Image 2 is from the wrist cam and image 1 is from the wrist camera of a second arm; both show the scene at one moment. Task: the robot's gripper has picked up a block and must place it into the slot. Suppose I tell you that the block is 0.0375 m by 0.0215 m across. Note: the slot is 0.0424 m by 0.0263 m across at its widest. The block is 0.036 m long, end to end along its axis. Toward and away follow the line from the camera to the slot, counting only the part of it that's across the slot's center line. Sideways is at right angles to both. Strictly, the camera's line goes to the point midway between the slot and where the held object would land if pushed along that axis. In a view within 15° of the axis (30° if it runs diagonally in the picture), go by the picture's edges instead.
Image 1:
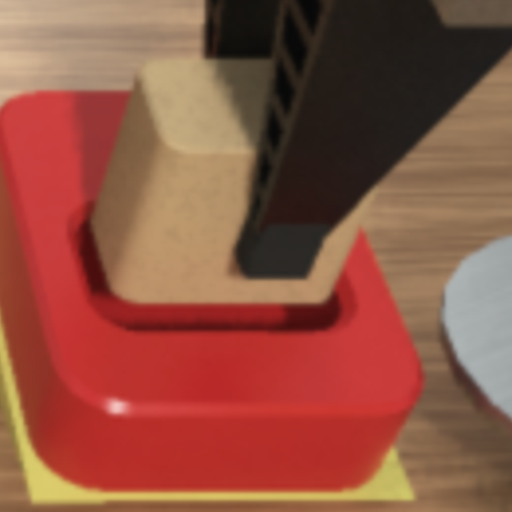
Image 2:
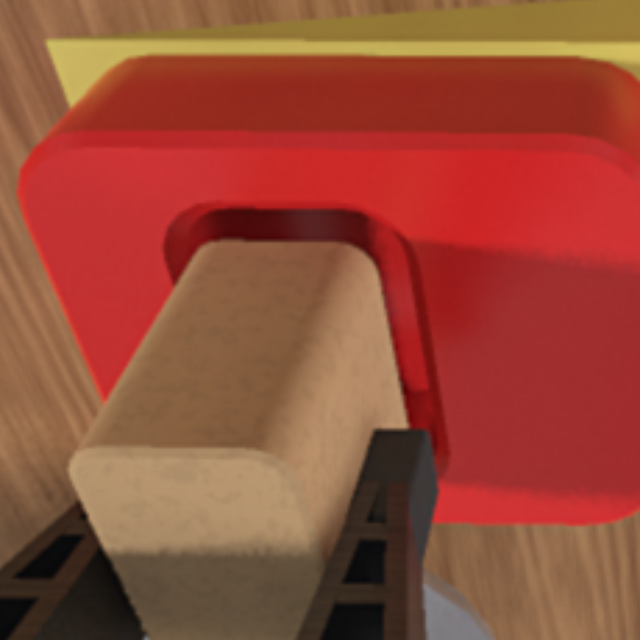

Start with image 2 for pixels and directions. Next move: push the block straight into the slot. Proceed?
Yes. It's lined up and straight, so push it straight in.
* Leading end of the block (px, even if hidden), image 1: [208, 256]
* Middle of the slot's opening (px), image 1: [209, 263]
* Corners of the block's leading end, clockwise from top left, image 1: [90, 212], [295, 213], [331, 302], [116, 302]
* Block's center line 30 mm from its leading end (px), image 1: [256, 130]
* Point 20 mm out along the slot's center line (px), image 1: [240, 182]
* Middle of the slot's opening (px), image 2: [317, 364]
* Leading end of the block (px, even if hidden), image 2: [313, 368]
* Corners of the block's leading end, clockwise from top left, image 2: [193, 242], [368, 244], [413, 474], [266, 472]
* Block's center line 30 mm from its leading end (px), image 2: [242, 544]
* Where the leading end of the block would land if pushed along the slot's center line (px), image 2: [316, 359]
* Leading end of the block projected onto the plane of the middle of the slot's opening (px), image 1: [205, 263]
